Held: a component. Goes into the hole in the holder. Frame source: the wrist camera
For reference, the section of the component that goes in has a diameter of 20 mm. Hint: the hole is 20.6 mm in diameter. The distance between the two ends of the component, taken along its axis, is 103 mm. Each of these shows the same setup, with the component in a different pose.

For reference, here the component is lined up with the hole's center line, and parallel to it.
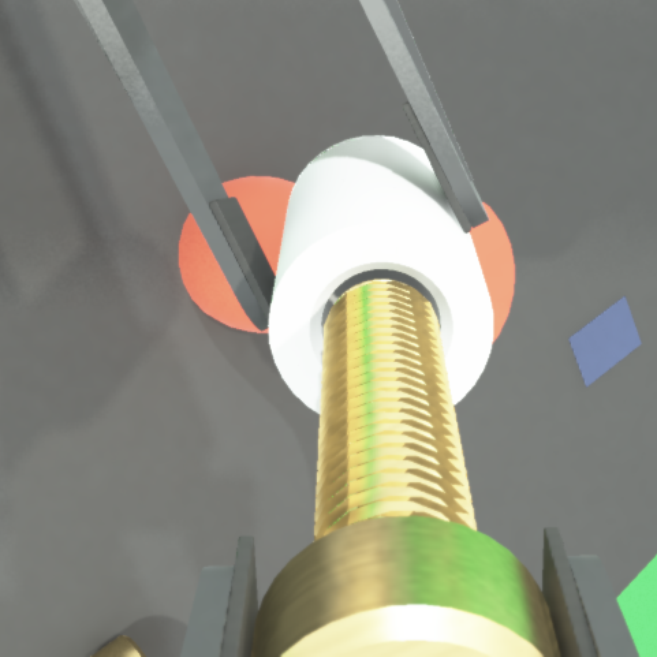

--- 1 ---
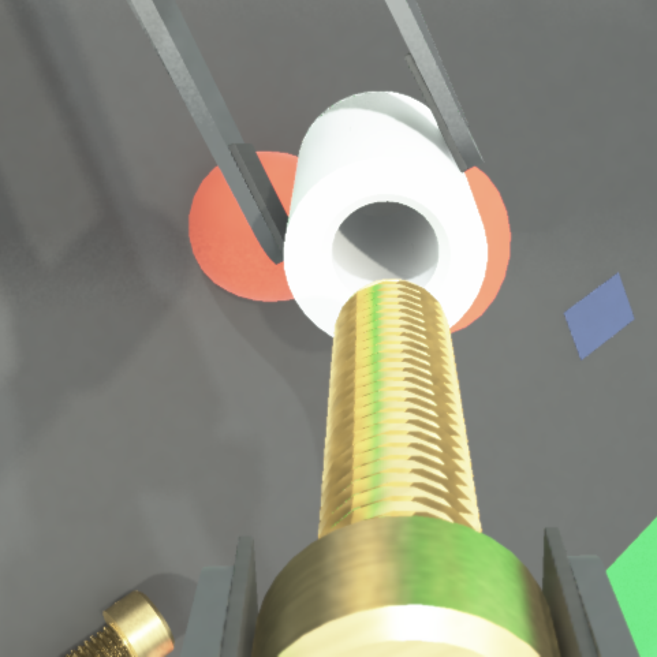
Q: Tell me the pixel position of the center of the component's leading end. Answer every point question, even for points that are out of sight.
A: (391, 330)

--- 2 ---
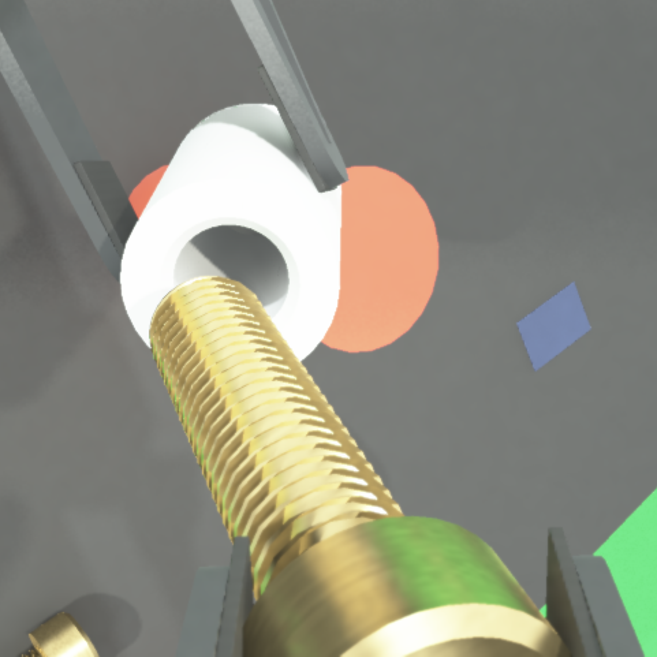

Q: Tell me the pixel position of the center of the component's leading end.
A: (206, 328)

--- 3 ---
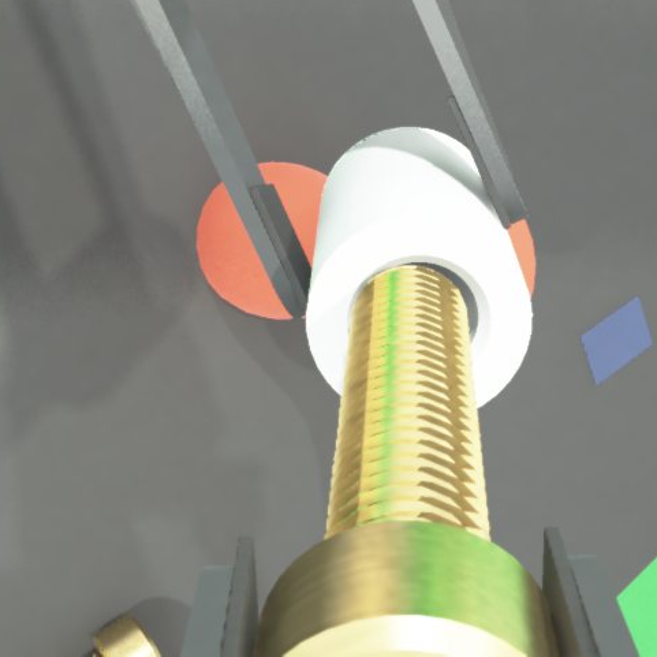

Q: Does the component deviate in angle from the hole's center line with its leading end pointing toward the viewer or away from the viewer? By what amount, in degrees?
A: Toward, 1°

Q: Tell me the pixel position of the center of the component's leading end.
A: (409, 316)

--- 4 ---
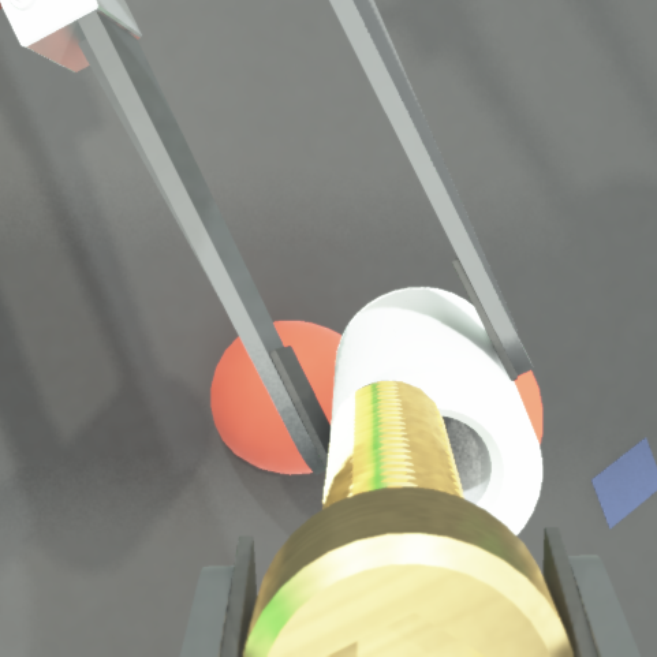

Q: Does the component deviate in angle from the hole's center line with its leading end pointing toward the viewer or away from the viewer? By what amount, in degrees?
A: Away, 7°

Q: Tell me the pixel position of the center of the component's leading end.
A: (388, 433)

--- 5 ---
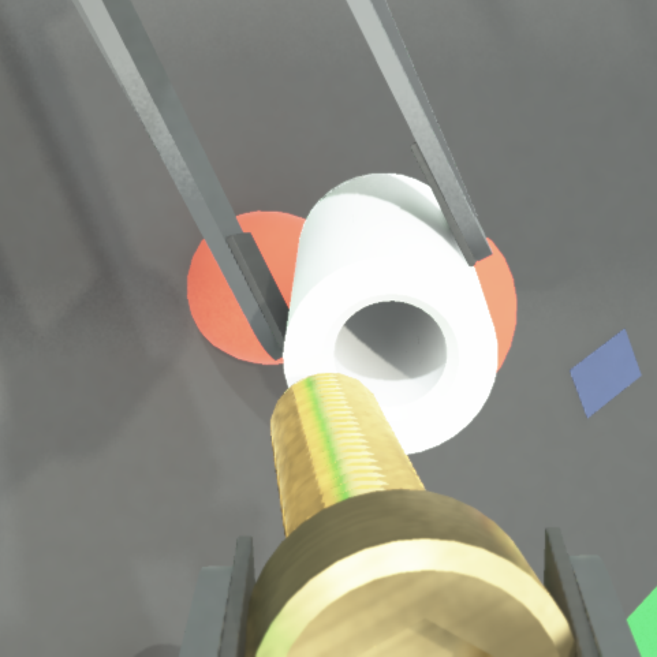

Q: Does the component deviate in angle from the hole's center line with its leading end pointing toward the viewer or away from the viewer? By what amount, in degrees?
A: Away, 11°

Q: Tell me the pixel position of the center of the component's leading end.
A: (326, 425)

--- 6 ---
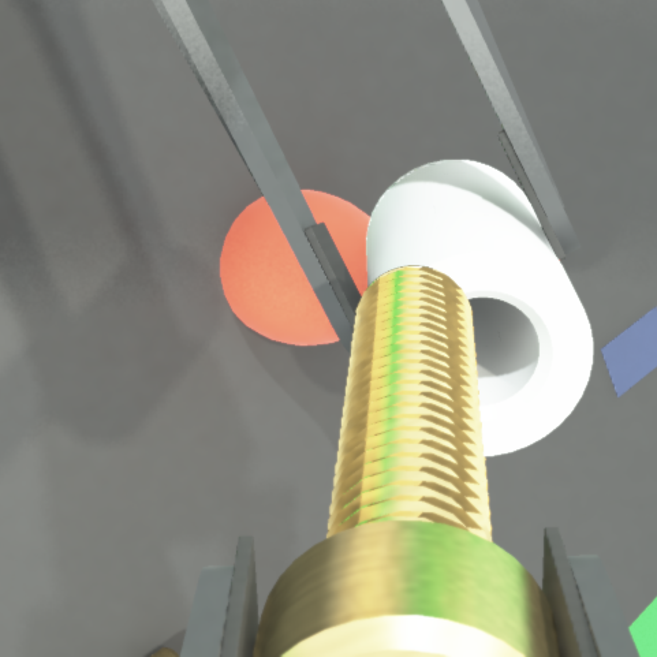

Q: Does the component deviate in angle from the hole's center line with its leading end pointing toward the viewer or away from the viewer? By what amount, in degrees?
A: Toward, 1°

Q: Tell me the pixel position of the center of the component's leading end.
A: (414, 316)

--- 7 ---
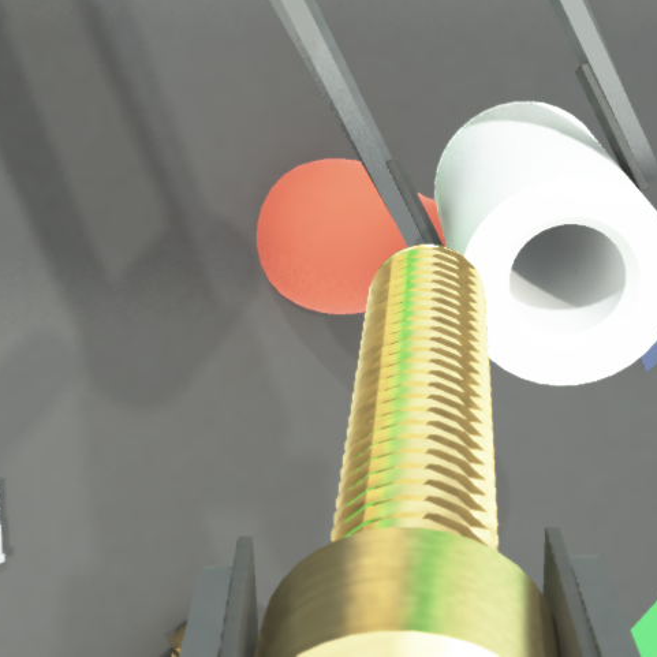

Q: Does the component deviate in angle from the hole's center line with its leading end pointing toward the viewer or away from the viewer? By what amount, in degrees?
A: Toward, 3°

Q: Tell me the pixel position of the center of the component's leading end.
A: (427, 295)
